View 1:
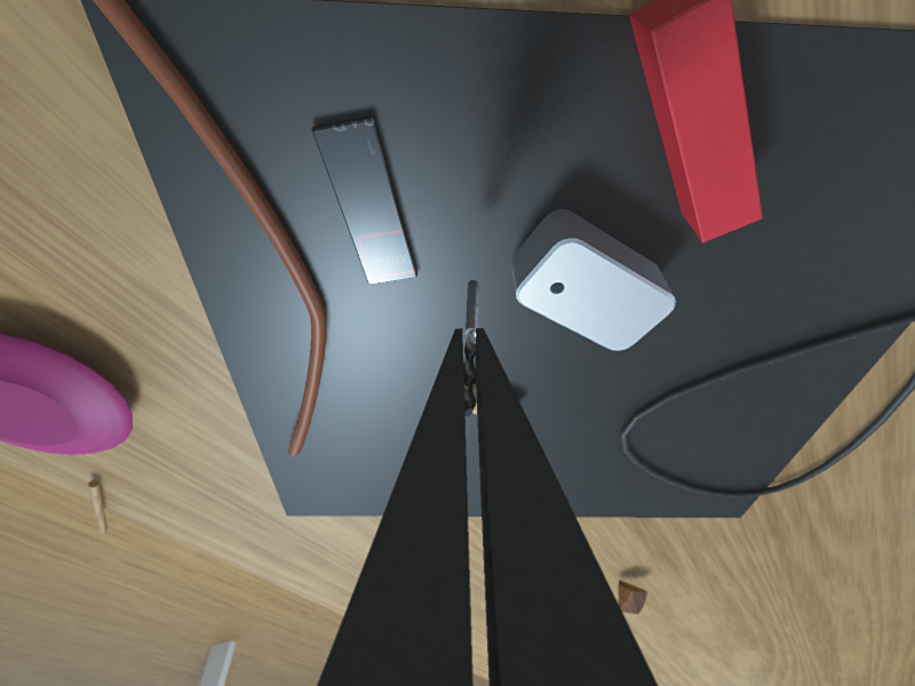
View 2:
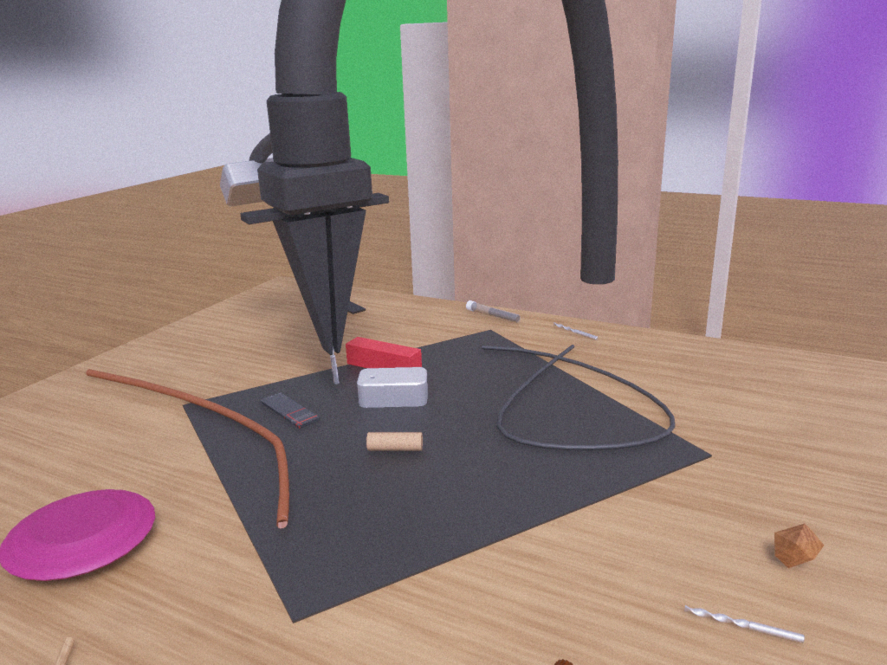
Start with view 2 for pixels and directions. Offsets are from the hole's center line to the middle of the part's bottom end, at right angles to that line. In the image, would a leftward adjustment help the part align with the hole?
No
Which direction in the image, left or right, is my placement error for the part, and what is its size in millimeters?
Left, 30.6 mm
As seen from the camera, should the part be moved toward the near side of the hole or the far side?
far
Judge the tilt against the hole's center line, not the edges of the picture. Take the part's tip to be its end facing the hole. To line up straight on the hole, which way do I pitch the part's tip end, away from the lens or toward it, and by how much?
Toward the lens, 2°
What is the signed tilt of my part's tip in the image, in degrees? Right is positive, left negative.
3°
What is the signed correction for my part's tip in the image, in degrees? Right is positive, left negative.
-3°
